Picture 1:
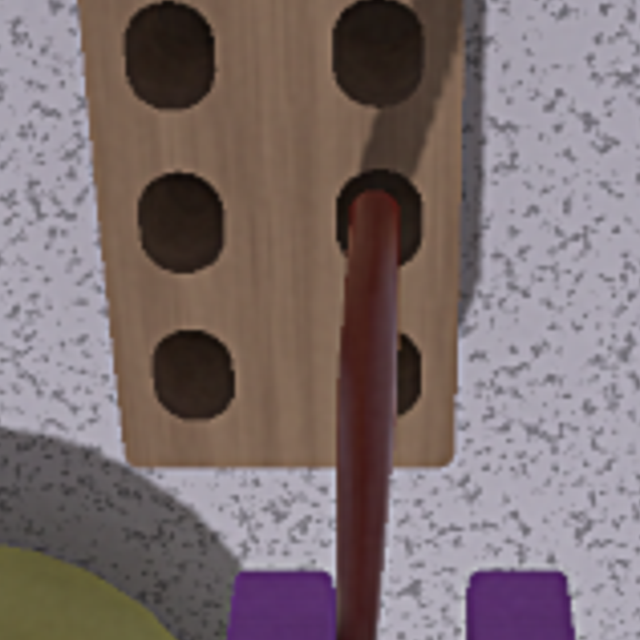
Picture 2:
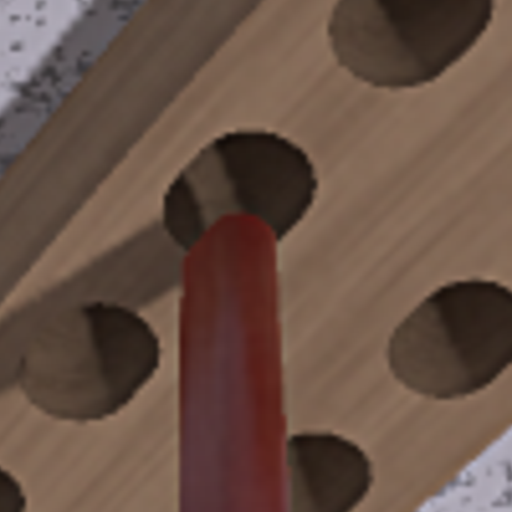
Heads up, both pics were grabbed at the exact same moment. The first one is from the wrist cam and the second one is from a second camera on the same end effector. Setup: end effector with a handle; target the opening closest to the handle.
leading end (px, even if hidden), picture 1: (375, 214)
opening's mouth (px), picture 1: (379, 221)
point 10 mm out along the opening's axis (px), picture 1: (378, 246)
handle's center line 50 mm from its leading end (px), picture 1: (368, 364)
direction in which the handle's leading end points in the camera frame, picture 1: [0.00, -0.60, 0.80]
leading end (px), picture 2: (227, 236)
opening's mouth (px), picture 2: (239, 197)
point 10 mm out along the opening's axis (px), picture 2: (240, 246)
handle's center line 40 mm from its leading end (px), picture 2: (232, 463)
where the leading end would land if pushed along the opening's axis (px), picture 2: (227, 217)
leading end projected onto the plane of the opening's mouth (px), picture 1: (375, 205)
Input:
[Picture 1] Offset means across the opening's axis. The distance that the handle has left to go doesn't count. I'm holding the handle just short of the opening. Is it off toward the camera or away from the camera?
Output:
It's off toward the camera.
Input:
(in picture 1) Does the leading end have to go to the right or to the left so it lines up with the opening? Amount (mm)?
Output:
right, 0.7 mm
